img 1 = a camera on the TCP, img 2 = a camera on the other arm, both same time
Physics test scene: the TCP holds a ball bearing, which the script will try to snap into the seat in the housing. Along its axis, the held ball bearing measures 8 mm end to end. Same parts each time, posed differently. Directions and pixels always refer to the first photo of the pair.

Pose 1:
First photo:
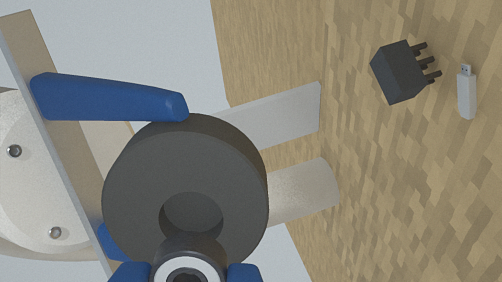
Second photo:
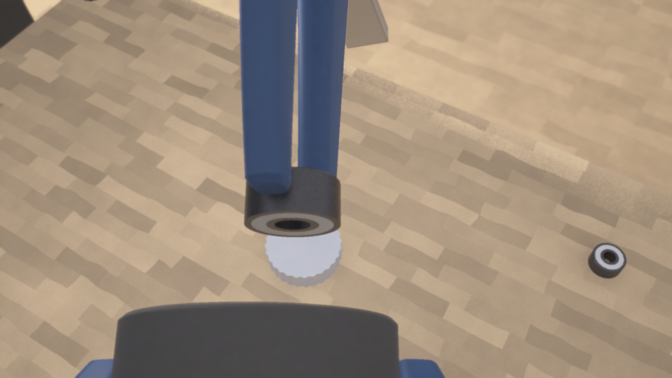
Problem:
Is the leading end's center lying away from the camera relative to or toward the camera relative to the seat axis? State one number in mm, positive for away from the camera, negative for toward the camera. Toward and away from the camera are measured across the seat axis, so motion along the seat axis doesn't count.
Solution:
1
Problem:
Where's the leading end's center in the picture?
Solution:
(191, 262)
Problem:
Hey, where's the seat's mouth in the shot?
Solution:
(191, 220)

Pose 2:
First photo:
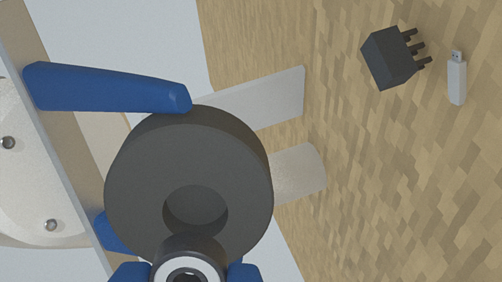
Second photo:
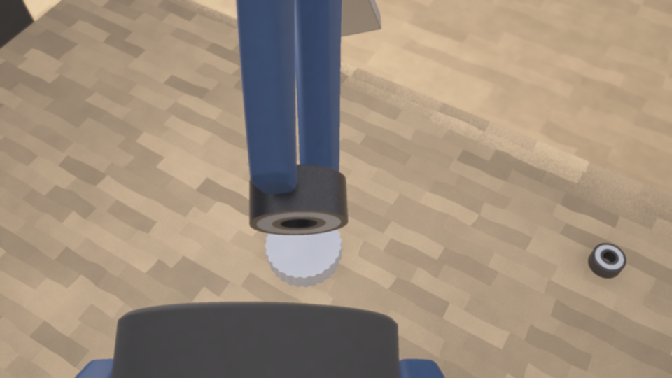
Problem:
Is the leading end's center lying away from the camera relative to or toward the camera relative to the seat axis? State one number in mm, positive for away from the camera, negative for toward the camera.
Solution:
3
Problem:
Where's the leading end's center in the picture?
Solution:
(191, 262)
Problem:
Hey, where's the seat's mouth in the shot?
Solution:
(195, 213)

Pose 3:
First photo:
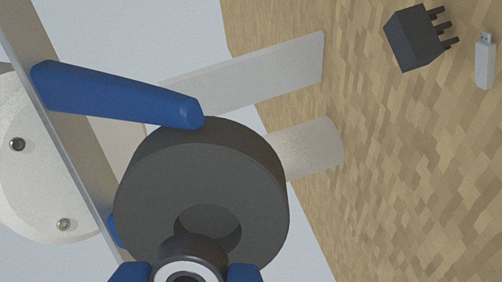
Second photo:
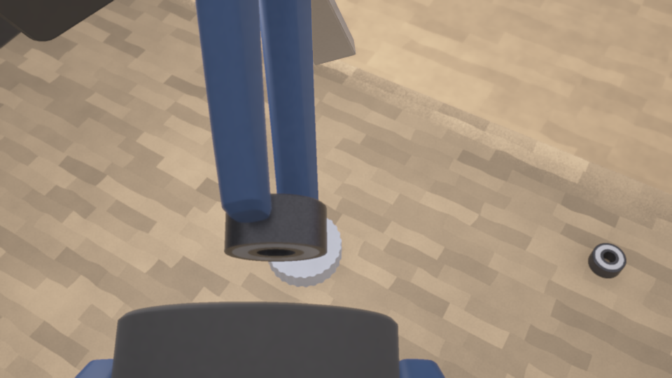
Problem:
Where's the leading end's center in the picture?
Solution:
(192, 261)
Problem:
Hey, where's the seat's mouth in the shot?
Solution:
(207, 231)

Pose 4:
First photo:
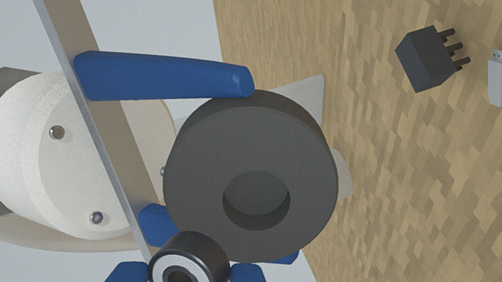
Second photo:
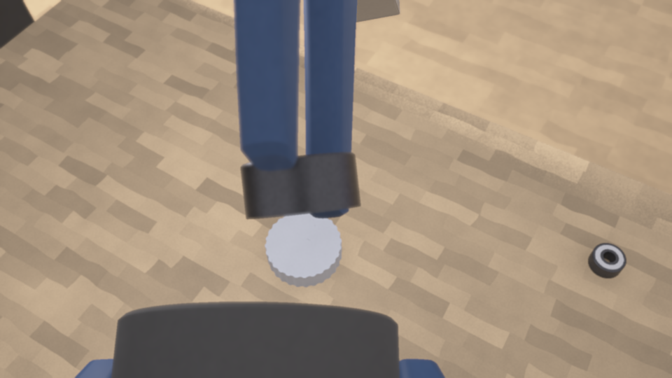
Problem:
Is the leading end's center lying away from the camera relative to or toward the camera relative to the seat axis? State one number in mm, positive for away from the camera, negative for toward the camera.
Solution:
9
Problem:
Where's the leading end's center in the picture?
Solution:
(196, 263)
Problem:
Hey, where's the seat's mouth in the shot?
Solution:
(256, 201)
